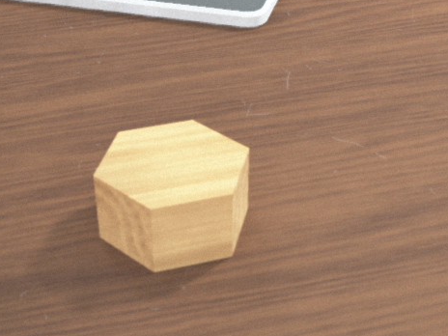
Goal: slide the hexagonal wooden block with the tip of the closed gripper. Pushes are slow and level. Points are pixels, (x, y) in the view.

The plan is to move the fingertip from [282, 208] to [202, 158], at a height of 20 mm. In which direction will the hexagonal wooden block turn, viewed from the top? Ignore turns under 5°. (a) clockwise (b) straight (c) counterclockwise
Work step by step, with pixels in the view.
In the view, it goes mostly left.
The center of mass is at [174, 193]. Projected to the push's height, it's at [173, 173].
The push's line passes above the center of mass.
Pushing left, above the center of mass, turns it counterclockwise.
Answer: c
